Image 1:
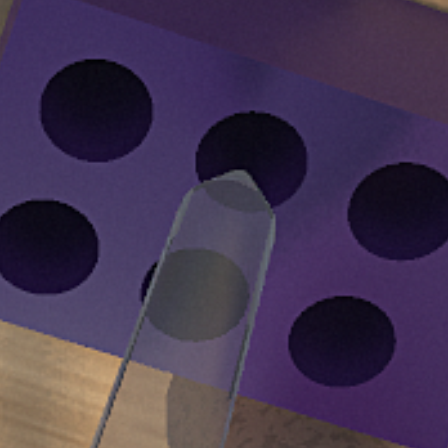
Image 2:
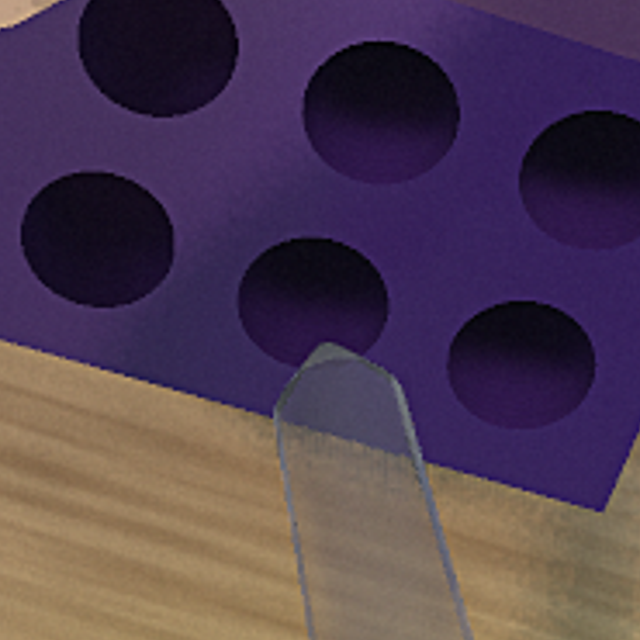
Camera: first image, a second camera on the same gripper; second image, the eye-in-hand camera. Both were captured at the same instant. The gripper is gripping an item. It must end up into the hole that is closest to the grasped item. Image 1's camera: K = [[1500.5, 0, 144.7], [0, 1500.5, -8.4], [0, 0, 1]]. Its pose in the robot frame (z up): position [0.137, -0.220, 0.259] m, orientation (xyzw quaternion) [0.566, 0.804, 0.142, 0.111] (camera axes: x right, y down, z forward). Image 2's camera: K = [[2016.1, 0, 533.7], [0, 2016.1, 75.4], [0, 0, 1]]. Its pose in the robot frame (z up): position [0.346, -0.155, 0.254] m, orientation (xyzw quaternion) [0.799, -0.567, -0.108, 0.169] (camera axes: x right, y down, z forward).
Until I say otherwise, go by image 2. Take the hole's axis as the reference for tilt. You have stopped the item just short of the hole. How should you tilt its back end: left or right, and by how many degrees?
Left, 10°
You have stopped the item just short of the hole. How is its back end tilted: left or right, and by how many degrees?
Right, 10°
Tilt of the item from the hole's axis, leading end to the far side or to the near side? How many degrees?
far side, 3°
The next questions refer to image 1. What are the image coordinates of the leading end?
[239, 180]
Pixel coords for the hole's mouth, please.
[251, 162]
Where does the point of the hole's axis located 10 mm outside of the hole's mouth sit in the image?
[254, 193]
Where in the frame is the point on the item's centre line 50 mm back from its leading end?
[176, 386]
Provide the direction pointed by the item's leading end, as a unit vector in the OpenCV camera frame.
[0.20, -0.36, 0.91]
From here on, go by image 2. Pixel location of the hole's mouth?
[313, 304]
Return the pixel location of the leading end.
[327, 357]
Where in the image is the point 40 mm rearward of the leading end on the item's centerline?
[375, 572]
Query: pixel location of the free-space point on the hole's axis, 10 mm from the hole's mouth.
[305, 350]
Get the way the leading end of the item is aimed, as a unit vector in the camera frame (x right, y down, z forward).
[-0.20, -0.37, 0.91]
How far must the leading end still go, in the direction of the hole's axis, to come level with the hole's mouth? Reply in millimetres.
9 mm
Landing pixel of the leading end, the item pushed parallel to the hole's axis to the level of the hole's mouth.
[333, 316]
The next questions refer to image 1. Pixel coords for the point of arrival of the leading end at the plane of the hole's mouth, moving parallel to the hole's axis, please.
[237, 152]
